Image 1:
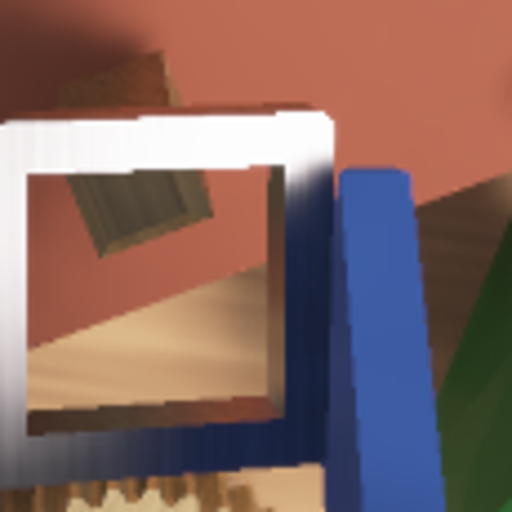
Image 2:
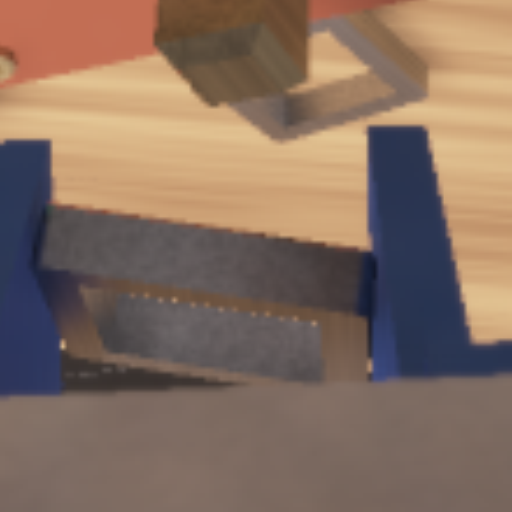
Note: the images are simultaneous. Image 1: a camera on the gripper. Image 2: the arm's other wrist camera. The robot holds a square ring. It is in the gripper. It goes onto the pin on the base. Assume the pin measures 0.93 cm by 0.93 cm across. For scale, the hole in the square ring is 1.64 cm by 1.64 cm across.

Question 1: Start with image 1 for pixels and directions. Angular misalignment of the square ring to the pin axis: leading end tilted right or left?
left
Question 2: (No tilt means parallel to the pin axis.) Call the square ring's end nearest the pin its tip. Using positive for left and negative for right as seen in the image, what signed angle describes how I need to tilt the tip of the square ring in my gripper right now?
-9°
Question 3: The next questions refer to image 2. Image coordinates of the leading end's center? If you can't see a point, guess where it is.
(218, 276)
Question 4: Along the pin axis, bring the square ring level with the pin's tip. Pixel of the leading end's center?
(228, 81)
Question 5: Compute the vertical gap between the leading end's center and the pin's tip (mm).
16 mm
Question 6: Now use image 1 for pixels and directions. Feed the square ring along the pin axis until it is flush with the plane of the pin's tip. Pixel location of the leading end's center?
(138, 192)
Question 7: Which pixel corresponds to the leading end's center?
(145, 279)
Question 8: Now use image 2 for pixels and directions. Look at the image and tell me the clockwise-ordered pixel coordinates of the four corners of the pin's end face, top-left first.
(179, 69), (251, 54), (282, 93), (211, 107)
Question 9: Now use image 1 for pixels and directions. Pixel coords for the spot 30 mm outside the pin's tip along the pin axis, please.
(151, 386)
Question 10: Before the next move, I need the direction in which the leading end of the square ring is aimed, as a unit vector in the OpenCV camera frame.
[-0.18, -0.05, 0.98]
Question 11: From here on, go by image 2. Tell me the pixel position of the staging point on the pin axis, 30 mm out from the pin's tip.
(210, 493)
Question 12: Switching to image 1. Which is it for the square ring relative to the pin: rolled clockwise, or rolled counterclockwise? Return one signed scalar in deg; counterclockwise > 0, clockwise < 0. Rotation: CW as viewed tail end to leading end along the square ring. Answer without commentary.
-22
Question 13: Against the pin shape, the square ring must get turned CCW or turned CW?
CCW
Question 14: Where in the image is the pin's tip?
(135, 191)
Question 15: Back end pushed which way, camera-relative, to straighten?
Away from the camera.
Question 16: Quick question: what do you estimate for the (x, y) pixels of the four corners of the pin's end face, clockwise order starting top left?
(82, 170), (159, 141), (188, 213), (112, 242)
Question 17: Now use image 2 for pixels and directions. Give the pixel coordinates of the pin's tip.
(231, 81)
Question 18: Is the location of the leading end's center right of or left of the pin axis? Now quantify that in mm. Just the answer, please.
0 mm
